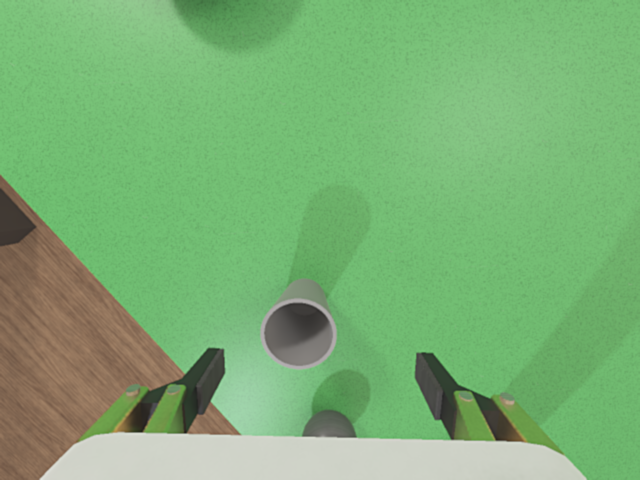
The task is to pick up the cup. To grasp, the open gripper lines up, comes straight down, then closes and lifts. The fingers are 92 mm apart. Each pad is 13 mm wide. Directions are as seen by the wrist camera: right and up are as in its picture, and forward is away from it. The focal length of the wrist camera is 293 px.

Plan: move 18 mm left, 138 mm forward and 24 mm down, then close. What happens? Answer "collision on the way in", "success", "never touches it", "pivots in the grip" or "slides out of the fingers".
success

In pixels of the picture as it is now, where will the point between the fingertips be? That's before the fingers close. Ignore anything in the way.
(301, 327)

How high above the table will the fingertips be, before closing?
76 mm

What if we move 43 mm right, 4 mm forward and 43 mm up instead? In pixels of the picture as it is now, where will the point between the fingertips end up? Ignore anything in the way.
(406, 273)

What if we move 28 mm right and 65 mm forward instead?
(359, 324)
